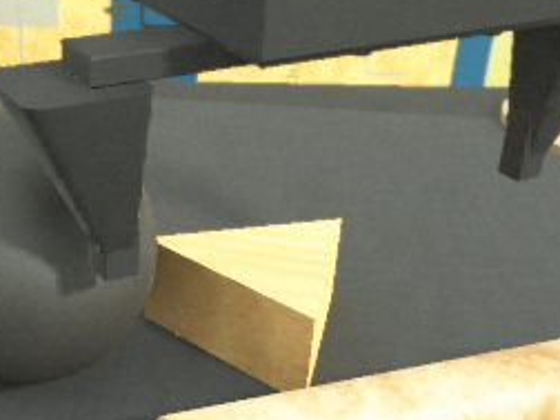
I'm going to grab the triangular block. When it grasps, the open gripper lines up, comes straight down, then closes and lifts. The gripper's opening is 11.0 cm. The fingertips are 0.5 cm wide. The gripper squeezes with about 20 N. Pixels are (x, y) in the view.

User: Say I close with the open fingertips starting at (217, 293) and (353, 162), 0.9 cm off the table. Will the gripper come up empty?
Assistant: Yes.
